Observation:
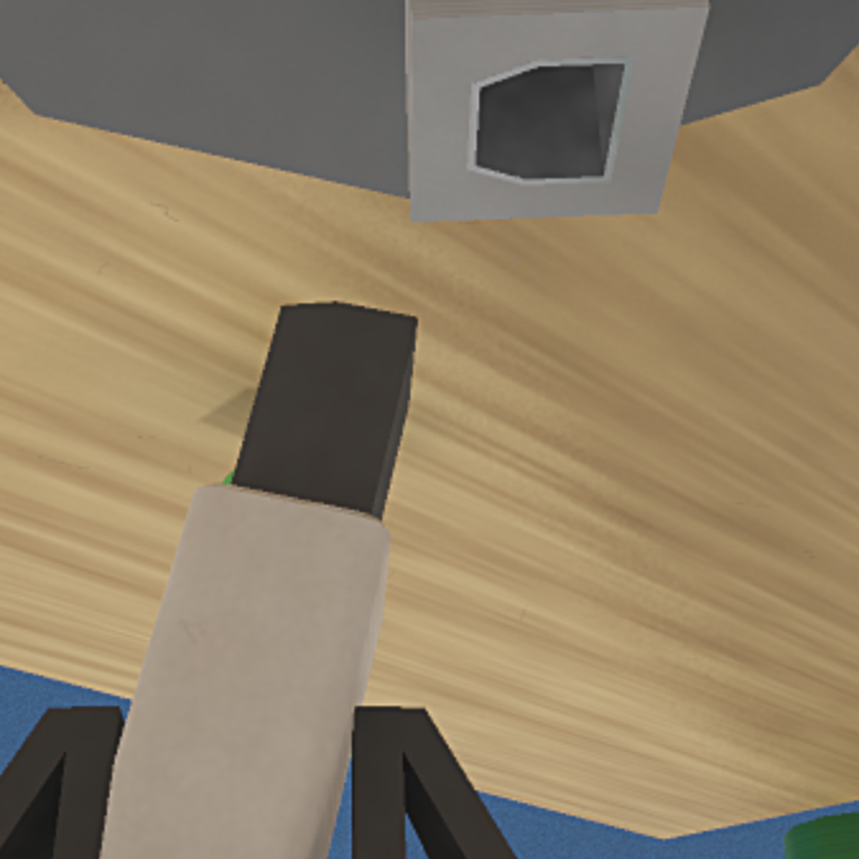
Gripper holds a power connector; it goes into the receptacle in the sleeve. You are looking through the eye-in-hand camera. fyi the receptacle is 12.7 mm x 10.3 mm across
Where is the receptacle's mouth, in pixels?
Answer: (545,125)

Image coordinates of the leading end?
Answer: (348,347)

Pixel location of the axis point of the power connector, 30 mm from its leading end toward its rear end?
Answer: (246,740)

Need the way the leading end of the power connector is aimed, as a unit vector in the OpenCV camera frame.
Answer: [0.22, -0.90, 0.38]

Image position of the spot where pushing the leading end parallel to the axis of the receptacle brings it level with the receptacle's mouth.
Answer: (346,144)

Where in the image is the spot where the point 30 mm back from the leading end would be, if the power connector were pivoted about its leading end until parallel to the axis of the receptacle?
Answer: (353,750)

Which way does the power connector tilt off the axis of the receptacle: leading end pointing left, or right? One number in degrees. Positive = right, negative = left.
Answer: +13

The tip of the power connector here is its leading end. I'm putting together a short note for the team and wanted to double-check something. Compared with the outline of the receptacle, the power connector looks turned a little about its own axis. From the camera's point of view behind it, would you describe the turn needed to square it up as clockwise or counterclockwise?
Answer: Counterclockwise

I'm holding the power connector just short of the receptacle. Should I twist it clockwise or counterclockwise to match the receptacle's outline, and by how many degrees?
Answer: Counterclockwise, 3 degrees.
